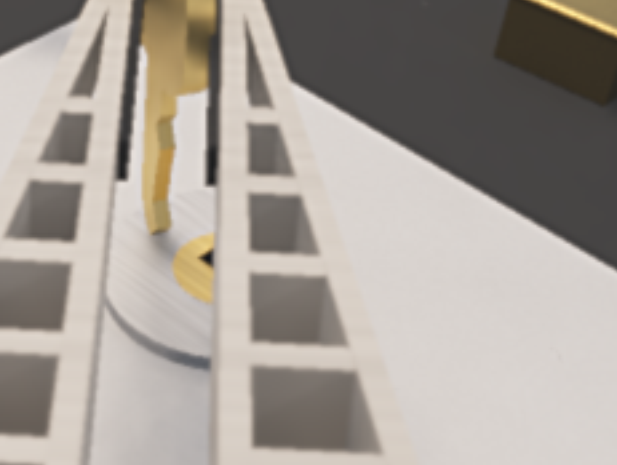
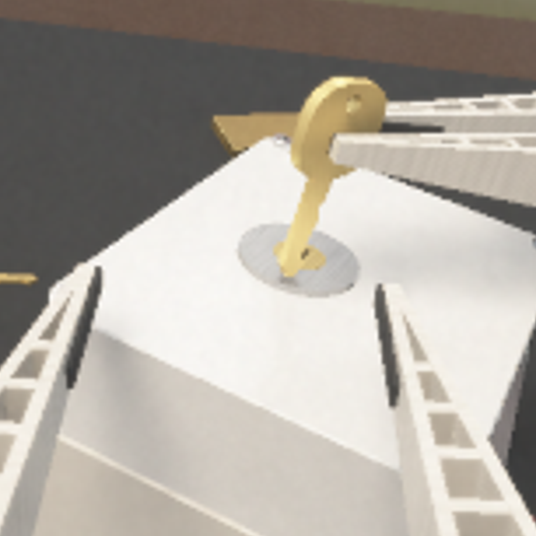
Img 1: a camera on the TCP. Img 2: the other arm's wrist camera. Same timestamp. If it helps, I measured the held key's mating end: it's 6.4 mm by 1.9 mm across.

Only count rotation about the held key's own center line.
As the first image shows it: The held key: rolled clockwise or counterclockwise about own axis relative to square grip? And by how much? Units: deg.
Counterclockwise, 19°
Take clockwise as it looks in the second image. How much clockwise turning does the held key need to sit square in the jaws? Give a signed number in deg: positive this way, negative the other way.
19
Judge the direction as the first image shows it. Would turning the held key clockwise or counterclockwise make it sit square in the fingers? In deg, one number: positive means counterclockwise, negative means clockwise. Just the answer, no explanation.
-19
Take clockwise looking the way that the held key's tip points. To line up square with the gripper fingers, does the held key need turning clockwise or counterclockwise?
Clockwise
